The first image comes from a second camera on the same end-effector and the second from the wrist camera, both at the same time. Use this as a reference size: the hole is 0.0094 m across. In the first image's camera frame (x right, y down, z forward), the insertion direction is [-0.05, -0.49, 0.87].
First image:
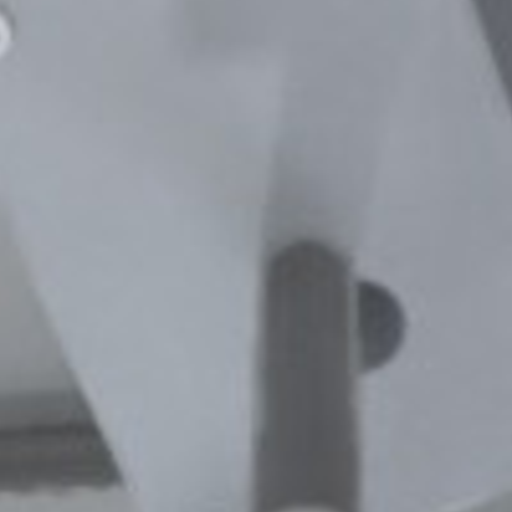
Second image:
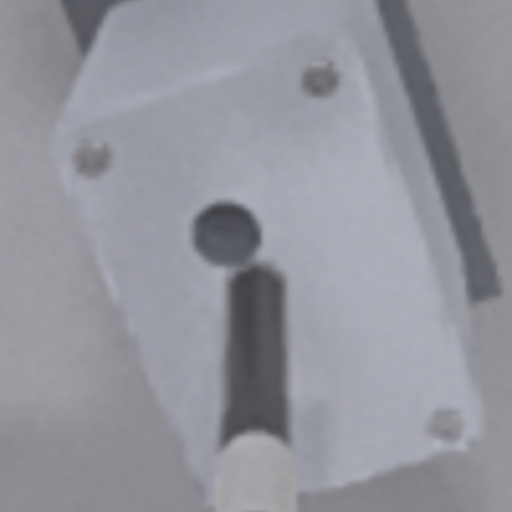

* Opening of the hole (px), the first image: [352, 327]
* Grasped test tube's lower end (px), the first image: [307, 271]
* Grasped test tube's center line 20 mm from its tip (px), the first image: [307, 376]
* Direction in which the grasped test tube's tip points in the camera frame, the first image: [0.00, -0.49, 0.87]
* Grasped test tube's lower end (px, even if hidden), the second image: [255, 286]
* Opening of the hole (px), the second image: [226, 235]
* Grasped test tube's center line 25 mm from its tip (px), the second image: [255, 369]
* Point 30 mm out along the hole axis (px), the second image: [210, 330]
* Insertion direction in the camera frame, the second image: [0.05, -0.49, 0.87]
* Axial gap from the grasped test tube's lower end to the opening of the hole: 2.3 mm
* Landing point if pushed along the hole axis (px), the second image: [256, 280]
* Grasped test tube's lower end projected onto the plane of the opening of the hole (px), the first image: [305, 260]

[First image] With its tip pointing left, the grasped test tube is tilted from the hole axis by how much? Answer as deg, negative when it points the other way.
-2.6

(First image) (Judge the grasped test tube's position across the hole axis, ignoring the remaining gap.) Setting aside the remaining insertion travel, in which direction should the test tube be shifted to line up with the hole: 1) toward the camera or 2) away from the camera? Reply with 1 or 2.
2

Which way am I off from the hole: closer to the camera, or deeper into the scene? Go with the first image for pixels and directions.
Closer to the camera.

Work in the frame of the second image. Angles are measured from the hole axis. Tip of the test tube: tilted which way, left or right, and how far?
2.7° to the left
